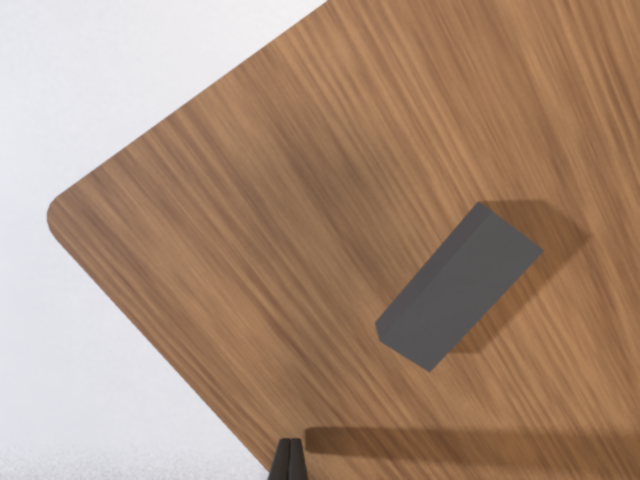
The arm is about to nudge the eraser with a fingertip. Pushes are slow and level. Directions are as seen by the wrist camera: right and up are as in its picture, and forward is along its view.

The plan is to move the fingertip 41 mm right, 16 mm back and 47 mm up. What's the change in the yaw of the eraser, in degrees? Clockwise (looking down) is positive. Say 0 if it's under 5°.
0

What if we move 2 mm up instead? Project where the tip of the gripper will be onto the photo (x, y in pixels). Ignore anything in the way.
(291, 442)
